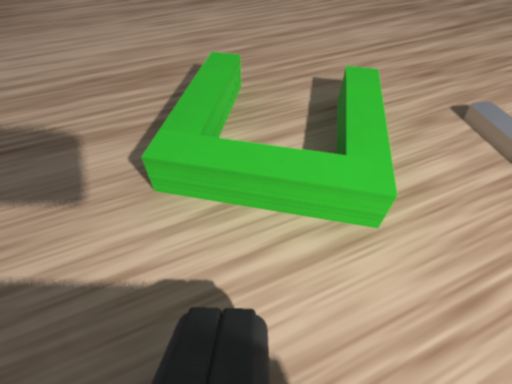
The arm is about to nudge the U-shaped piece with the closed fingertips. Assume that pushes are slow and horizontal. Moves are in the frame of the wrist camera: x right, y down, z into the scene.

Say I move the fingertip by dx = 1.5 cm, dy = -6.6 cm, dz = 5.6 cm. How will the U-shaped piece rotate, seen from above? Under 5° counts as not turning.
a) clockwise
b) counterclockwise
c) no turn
c

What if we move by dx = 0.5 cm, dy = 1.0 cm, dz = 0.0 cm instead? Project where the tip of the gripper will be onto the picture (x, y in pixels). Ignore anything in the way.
(239, 365)

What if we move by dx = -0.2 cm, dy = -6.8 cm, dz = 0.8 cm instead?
(219, 125)

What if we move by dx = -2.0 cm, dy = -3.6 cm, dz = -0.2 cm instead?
(157, 220)
